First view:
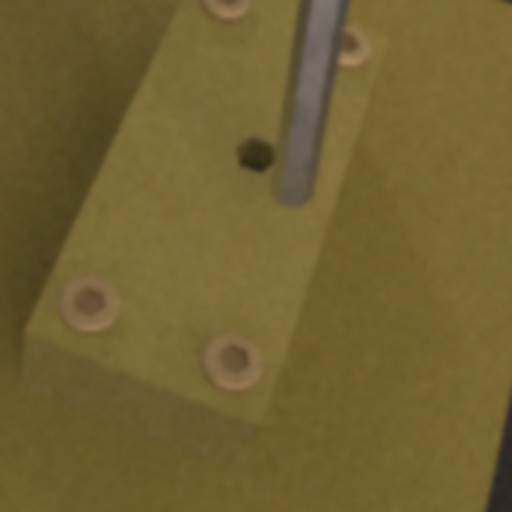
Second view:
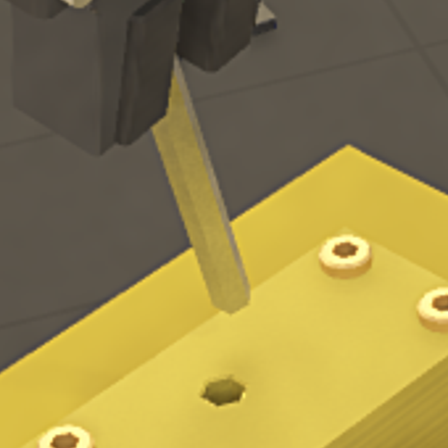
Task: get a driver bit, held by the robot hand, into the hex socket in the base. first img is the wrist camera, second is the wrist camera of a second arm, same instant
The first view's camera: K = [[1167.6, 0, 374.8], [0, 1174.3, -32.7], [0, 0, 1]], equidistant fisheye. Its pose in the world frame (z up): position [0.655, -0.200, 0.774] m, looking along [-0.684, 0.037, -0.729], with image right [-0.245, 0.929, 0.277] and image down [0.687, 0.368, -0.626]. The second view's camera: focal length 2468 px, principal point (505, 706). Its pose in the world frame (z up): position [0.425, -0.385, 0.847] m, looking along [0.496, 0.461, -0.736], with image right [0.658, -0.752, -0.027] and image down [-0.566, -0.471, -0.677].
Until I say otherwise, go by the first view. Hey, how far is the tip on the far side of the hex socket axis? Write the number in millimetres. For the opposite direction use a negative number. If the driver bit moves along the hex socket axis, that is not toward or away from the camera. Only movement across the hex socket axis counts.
-7.8
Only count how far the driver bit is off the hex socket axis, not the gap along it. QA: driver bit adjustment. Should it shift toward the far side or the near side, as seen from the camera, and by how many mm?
Far side, 7.8 mm
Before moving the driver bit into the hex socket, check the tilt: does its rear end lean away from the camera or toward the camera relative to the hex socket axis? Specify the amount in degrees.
16.2° away
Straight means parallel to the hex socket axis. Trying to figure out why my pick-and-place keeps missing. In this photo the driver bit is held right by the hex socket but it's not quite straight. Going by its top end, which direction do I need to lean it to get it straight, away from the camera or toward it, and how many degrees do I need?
Toward the camera, 16.2°
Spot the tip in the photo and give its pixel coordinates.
(290, 195)
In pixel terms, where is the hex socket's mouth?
(256, 153)
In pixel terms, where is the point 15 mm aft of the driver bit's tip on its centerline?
(308, 95)
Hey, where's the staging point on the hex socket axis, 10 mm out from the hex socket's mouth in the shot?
(272, 111)
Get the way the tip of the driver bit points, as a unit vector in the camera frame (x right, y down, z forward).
[-0.17, 0.85, 0.50]
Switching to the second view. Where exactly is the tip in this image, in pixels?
(232, 298)
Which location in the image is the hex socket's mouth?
(223, 389)
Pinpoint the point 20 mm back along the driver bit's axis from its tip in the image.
(201, 204)
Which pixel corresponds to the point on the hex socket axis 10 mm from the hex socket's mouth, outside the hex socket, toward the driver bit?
(214, 326)
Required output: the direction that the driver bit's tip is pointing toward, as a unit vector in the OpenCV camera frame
[0.08, 0.40, 0.91]
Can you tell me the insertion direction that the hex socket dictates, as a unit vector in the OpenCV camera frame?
[0.03, 0.68, 0.74]
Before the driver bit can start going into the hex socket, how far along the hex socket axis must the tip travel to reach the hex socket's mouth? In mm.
6.6 mm
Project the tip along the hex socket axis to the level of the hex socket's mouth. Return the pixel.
(237, 340)
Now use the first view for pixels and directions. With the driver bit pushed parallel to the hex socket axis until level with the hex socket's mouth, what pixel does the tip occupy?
(279, 221)
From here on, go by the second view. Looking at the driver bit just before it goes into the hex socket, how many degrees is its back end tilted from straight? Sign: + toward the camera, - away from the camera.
+18.3°
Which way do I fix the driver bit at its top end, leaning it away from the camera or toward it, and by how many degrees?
Away from the camera, 18.3°
